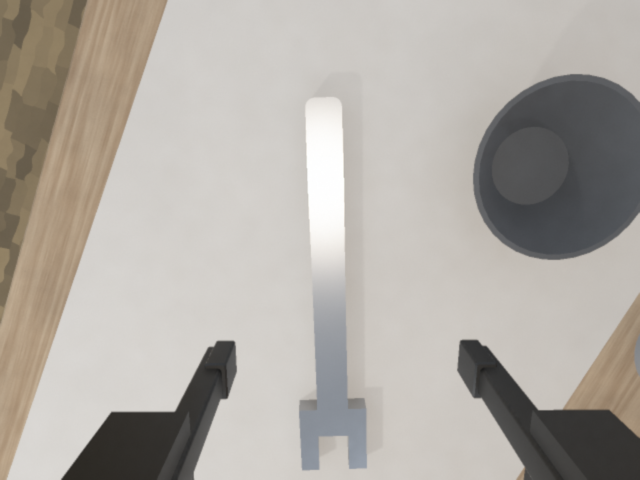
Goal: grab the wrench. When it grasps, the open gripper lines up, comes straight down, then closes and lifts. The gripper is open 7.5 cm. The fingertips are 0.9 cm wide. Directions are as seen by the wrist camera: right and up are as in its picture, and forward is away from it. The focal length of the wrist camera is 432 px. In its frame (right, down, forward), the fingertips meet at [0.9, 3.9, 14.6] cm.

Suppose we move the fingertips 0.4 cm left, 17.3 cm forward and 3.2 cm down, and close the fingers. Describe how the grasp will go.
It's held firmly, and lifts cleanly.

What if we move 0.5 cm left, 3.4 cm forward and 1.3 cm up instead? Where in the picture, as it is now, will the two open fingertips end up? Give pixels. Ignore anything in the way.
[241, 304] and [421, 303]

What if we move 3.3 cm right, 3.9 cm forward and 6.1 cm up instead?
[331, 189] and [505, 189]

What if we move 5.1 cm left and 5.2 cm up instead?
[84, 201] and [306, 201]

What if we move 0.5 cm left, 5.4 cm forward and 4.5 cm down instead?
[248, 422] and [409, 421]

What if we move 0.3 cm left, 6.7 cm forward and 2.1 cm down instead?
[256, 361] and [408, 360]

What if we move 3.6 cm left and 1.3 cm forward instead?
[146, 347] and [349, 346]

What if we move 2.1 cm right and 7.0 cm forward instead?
[304, 318] and [453, 318]

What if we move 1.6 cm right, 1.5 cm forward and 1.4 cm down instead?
[288, 382] and [488, 381]
